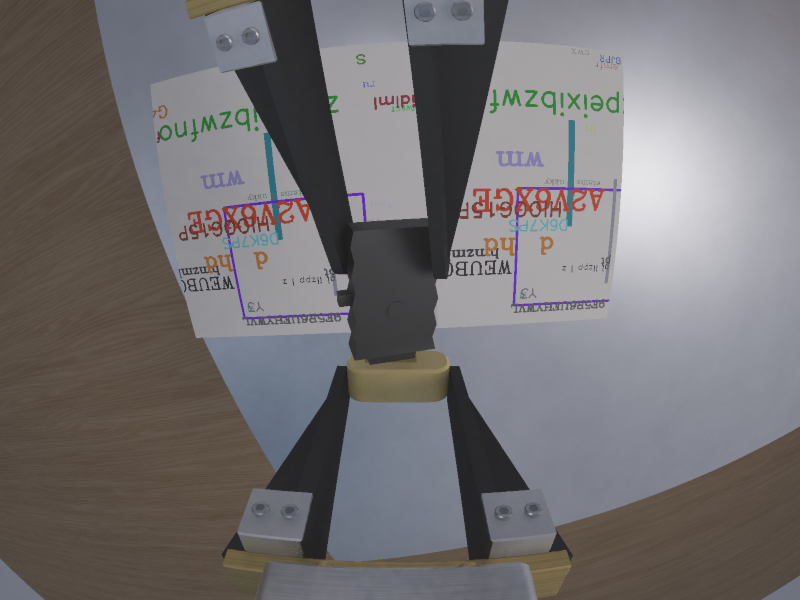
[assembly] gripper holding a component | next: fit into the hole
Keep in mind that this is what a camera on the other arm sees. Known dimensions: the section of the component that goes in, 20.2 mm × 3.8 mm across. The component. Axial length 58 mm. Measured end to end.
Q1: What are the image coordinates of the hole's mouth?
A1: [391, 359]
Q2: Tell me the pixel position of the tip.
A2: [391, 359]
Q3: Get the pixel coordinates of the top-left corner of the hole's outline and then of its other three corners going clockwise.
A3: [366, 355], [416, 355], [416, 362], [365, 362]
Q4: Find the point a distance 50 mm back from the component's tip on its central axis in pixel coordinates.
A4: [392, 244]
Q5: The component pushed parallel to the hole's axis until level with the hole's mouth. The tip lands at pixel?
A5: [391, 364]
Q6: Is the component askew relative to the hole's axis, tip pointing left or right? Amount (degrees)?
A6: left, 1 degree
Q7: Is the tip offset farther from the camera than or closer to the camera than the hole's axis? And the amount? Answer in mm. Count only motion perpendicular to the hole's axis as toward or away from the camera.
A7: closer, 5 mm
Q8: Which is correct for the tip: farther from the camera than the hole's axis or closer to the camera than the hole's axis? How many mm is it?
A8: closer, 5 mm
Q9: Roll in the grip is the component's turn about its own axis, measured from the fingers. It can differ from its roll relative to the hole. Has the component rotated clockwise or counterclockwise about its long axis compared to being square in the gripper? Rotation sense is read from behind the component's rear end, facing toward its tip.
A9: counterclockwise
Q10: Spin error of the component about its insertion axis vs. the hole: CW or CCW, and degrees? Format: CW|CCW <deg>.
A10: CCW 17
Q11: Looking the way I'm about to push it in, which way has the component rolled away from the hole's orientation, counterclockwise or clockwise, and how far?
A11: Counterclockwise, 17°.
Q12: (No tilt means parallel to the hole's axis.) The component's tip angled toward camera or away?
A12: away
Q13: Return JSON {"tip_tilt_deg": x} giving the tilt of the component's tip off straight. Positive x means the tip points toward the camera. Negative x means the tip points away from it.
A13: {"tip_tilt_deg": -3}
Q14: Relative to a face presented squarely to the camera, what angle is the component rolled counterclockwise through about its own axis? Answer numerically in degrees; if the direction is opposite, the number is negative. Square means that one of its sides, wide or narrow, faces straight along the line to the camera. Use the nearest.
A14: 16
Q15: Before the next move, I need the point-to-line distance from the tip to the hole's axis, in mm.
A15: 5 mm
